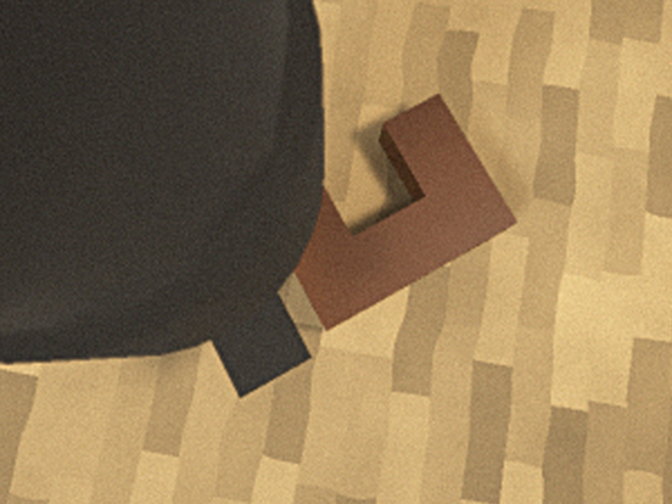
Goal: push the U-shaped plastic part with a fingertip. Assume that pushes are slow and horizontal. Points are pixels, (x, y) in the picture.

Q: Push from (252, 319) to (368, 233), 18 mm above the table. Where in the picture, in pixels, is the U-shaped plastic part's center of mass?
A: (386, 221)

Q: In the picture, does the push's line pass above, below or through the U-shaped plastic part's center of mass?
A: Through it

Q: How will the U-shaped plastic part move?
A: It slides along with almost no turn.
